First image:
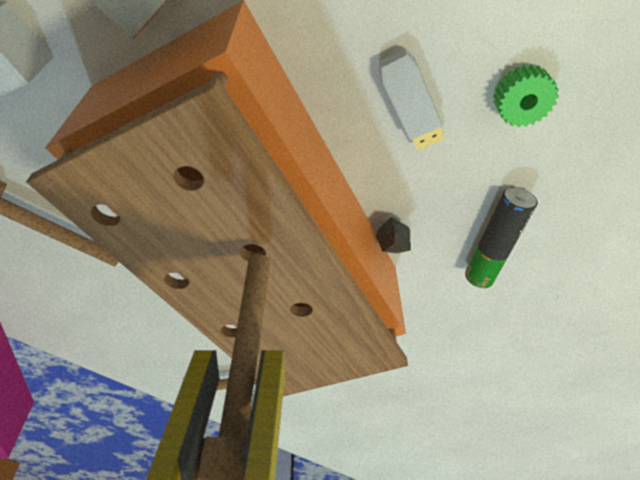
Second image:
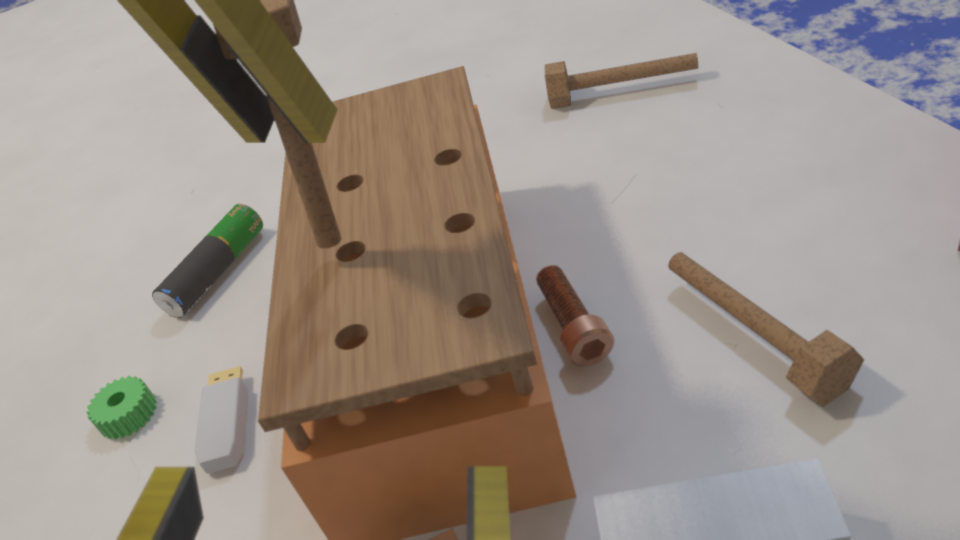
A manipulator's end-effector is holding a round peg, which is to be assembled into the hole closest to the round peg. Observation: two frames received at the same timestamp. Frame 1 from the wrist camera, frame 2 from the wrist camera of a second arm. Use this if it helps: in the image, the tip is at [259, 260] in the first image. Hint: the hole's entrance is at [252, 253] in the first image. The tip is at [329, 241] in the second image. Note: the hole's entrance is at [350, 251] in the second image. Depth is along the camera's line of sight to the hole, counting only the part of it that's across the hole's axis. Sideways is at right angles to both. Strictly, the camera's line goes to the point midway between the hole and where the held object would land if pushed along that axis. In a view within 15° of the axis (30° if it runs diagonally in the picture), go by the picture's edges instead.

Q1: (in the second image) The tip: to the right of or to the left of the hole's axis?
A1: left
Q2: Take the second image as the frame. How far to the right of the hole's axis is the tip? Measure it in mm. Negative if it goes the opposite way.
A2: -5.2
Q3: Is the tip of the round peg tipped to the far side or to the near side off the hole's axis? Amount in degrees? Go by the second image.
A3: near side, 2.8°
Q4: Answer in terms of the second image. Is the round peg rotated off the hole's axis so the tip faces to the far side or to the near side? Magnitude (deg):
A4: near side, 2.8°
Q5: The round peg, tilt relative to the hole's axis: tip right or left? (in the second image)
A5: left
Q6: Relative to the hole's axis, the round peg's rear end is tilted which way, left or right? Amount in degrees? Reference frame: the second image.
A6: right, 5.2°
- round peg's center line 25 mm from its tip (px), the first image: [250, 317]
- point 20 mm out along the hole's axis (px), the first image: [247, 292]
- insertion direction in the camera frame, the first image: [0.00, -0.70, 0.72]
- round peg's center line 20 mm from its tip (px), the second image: [312, 190]
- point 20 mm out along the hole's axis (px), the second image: [330, 205]
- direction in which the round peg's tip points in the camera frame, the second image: [0.16, 0.79, 0.59]
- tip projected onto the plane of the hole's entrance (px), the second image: [336, 258]
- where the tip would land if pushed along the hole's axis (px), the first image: [261, 246]
